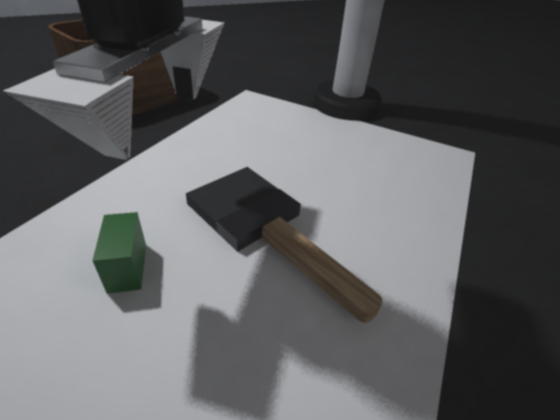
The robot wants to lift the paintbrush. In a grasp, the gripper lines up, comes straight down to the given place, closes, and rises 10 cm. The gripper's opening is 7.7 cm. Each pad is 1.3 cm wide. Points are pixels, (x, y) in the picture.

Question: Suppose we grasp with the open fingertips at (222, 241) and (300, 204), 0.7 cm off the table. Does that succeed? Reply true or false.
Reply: true
